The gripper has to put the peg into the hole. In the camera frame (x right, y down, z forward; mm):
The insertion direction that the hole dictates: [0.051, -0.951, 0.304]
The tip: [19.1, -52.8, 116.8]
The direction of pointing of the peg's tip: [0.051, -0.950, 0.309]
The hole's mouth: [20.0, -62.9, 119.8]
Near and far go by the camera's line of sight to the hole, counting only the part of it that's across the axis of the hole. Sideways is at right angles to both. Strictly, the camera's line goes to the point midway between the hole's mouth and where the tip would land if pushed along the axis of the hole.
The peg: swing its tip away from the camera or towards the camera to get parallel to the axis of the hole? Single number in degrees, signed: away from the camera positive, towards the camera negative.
0
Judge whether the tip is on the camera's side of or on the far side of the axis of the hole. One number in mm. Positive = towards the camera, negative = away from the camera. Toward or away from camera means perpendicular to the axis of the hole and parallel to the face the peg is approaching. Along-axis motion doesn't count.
-0.2
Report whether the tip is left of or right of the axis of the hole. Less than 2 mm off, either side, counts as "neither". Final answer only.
neither
